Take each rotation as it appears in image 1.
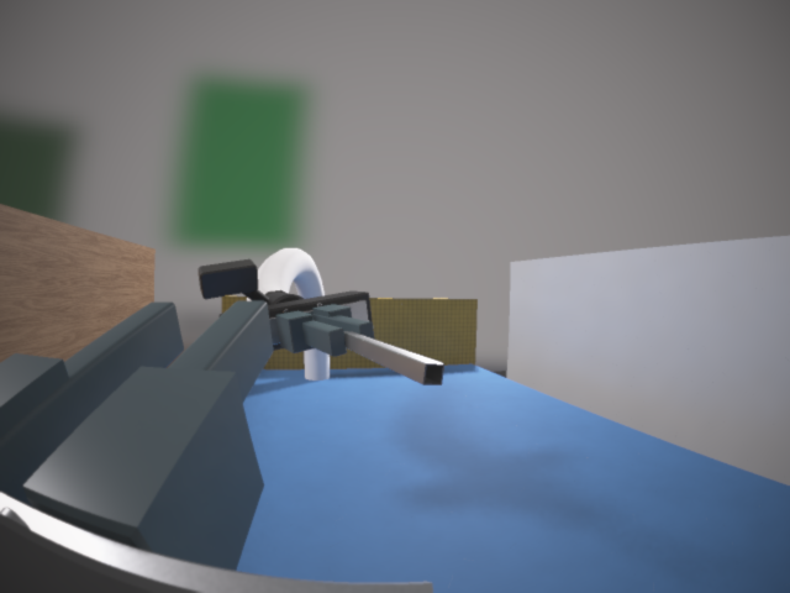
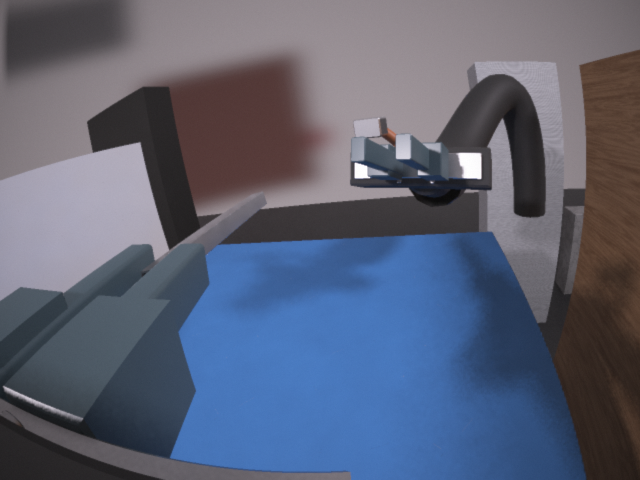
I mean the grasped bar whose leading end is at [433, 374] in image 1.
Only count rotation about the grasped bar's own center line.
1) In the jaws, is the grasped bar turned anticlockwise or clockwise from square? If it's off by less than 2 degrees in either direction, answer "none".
Clockwise
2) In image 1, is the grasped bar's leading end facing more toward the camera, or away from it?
Toward
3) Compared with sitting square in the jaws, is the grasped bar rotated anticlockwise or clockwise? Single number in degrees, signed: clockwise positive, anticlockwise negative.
15
